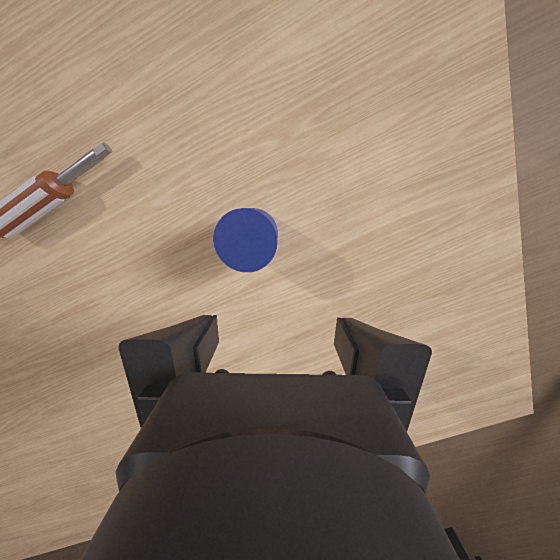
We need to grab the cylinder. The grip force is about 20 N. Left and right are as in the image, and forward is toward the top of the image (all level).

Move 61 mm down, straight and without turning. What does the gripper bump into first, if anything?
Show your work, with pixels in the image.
Path of the gripper's tip: [276, 329] to [277, 289]
Height above the table: 97 mm to 36 mm
Nothing is in the way.
Answer: Nothing
